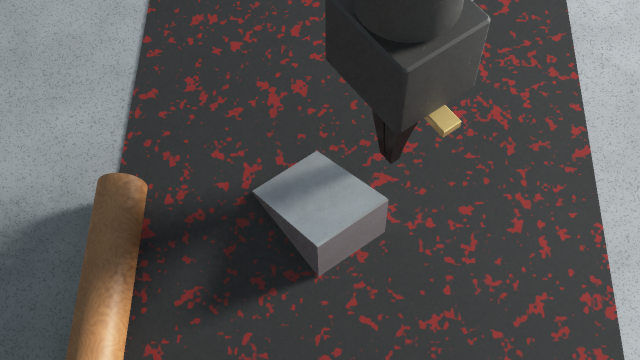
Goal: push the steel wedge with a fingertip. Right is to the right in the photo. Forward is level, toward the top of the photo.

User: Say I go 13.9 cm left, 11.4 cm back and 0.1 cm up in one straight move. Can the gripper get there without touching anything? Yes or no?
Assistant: No
